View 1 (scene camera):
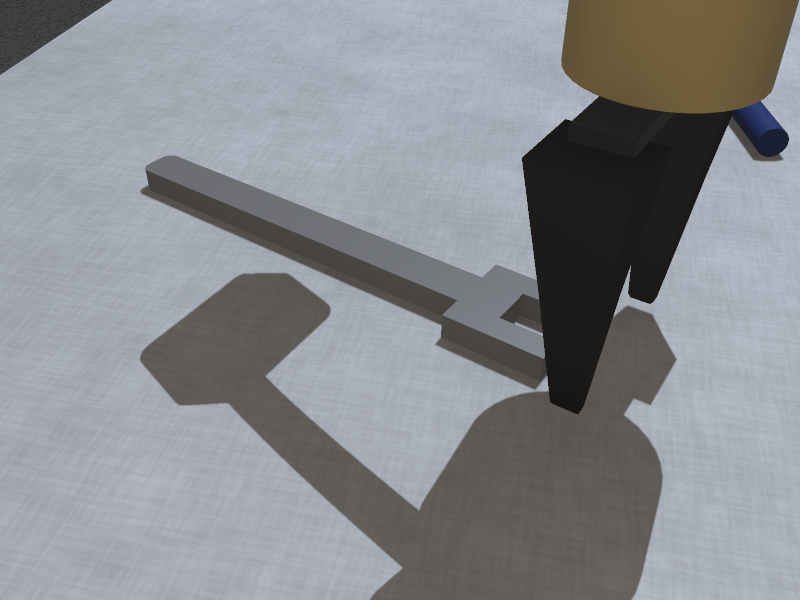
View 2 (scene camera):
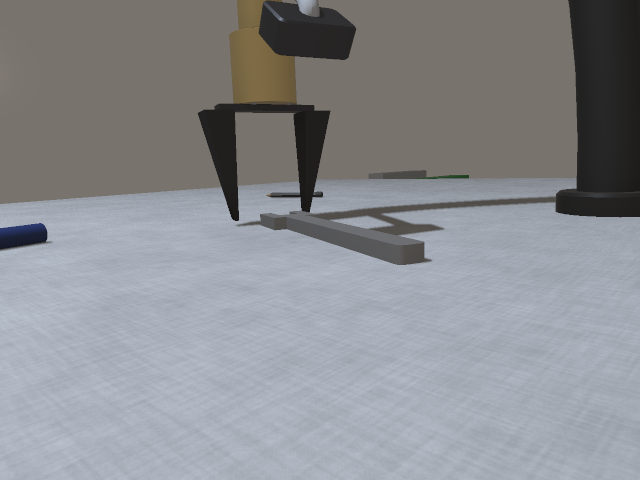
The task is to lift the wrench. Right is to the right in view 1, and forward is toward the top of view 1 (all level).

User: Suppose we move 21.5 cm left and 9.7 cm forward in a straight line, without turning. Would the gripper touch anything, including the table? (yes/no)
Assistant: yes
